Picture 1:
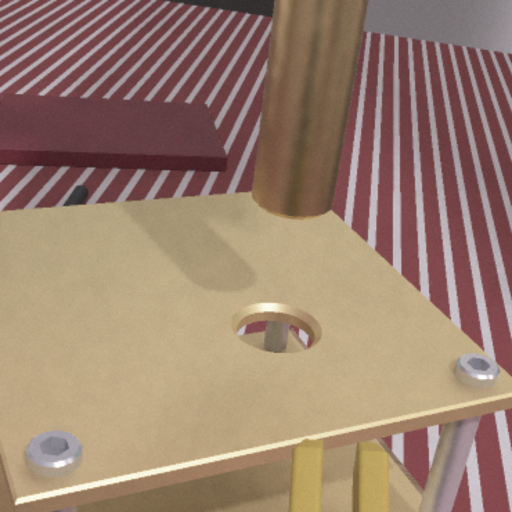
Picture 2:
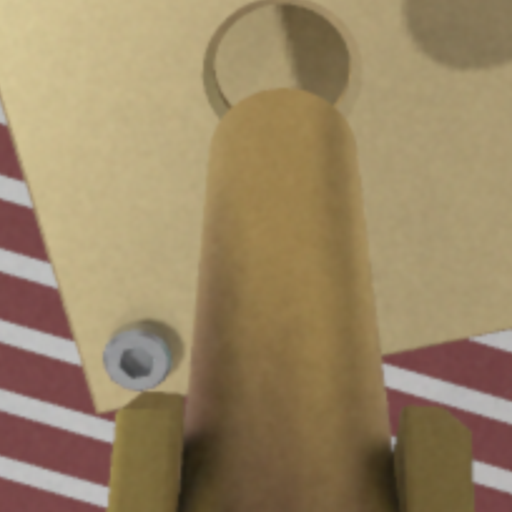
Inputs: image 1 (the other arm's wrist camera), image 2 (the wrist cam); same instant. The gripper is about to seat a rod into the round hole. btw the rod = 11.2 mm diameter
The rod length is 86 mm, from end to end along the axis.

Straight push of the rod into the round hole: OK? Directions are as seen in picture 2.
Yes. It's lined up and straight, so push it straight in.
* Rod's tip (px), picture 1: (291, 204)
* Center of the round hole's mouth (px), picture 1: (276, 326)
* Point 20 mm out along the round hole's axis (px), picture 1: (293, 204)
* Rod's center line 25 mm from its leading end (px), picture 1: (319, 14)
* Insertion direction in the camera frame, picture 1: [-0.12, 0.83, 0.54]
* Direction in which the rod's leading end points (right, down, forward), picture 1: [-0.13, 0.84, 0.53]
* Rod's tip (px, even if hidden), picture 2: (283, 154)
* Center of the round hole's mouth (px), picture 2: (282, 73)
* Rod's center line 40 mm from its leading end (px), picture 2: (286, 422)
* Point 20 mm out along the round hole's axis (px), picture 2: (283, 158)
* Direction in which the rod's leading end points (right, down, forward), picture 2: [0.05, -0.37, 0.93]
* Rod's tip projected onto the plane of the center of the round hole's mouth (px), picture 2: (282, 70)
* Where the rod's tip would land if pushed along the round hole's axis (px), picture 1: (274, 327)
